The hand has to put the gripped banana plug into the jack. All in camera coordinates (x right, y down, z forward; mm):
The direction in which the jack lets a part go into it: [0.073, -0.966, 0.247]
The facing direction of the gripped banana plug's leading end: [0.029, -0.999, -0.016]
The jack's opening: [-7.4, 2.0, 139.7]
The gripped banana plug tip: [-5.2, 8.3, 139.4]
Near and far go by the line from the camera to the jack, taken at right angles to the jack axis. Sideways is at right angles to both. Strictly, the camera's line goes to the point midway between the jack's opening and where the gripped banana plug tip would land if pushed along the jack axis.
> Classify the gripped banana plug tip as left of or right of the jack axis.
right
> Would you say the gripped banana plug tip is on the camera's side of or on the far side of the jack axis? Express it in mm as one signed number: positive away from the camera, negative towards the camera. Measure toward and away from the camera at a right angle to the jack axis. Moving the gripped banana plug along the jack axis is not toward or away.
1.1
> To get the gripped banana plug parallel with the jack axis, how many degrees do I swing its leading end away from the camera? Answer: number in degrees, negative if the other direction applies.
15
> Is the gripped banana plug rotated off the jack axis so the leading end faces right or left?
left
